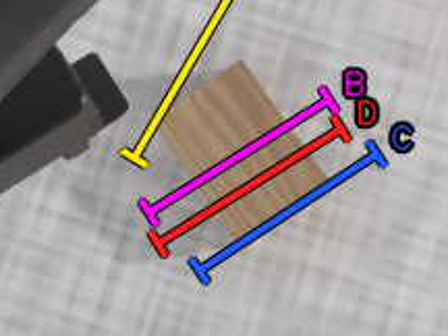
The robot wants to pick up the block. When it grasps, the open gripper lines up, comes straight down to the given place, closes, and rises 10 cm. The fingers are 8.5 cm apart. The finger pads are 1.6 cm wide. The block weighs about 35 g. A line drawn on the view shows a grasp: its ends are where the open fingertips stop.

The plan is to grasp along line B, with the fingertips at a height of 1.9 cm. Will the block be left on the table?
No
